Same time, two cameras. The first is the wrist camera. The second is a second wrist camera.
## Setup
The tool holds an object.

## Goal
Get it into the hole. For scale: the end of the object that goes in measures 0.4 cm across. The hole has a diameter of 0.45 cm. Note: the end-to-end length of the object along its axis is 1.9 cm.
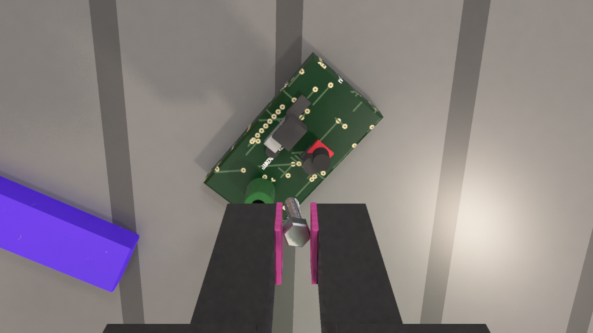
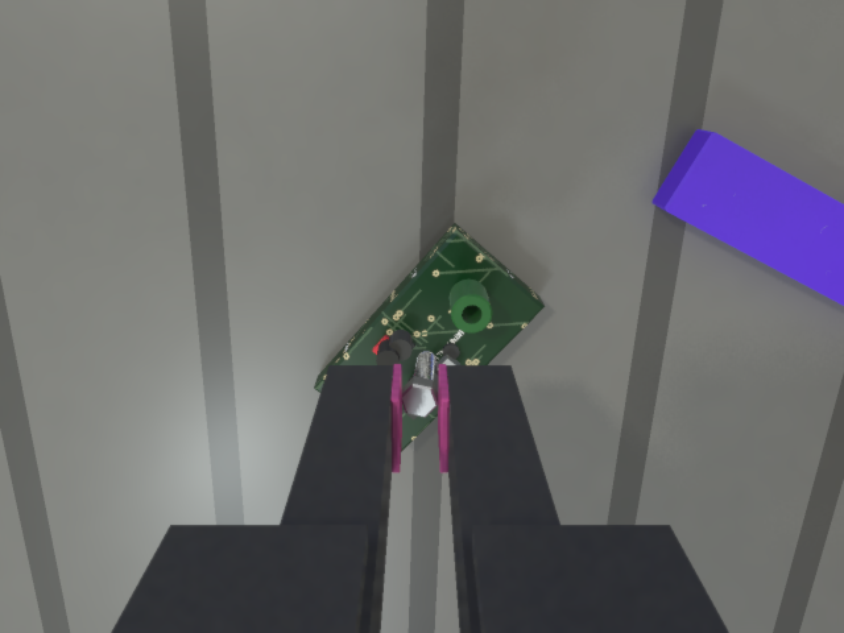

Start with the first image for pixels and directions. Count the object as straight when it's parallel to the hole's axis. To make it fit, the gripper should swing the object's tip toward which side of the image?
Right

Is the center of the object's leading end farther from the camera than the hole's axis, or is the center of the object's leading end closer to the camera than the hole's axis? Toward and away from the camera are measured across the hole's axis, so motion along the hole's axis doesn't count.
closer

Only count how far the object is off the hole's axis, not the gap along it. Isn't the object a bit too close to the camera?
Yes
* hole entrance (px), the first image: (258, 206)
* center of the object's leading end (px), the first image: (291, 203)
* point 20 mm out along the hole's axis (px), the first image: (252, 238)
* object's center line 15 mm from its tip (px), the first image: (296, 228)
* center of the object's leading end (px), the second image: (426, 359)
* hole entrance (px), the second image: (471, 314)
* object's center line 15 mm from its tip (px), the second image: (420, 391)
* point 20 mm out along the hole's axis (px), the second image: (479, 350)
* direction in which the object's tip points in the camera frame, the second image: [0.09, -0.34, 0.94]
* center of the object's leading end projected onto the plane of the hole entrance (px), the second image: (426, 339)
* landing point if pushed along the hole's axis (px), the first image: (291, 188)

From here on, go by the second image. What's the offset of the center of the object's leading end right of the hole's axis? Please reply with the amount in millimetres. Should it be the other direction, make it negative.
-11

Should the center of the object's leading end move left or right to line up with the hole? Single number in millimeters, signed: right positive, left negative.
11

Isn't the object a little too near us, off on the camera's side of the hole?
No
